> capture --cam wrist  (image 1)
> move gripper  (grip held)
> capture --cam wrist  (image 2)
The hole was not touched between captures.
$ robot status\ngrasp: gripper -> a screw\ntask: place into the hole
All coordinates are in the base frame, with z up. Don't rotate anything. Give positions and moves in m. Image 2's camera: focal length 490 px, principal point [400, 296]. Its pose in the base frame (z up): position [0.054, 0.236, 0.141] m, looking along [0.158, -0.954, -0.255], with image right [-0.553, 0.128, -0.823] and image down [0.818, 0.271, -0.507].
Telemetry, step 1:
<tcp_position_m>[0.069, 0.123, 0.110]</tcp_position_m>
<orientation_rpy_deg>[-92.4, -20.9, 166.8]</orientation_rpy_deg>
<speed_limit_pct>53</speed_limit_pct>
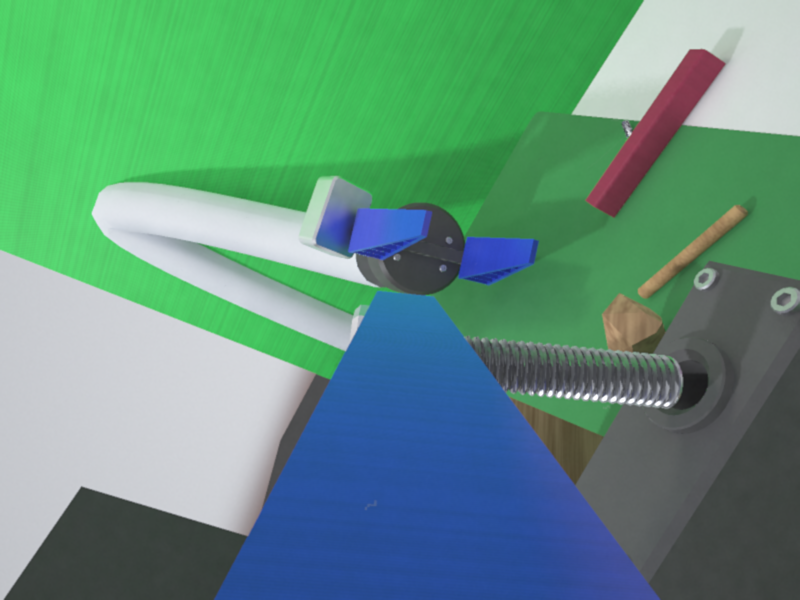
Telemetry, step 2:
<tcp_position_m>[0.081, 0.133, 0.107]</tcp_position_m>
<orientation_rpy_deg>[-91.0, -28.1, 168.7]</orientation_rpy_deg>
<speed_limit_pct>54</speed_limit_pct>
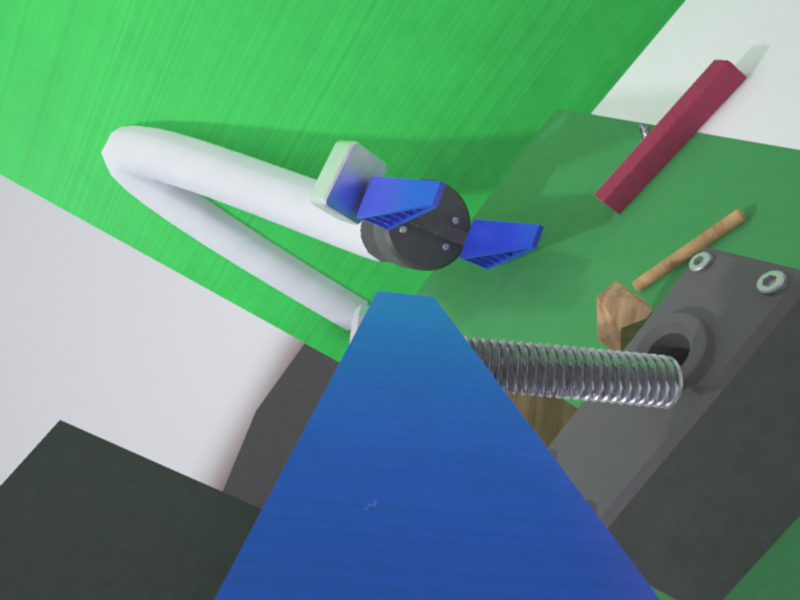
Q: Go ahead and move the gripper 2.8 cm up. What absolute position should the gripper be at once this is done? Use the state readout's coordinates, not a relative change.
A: [0.081, 0.133, 0.135]
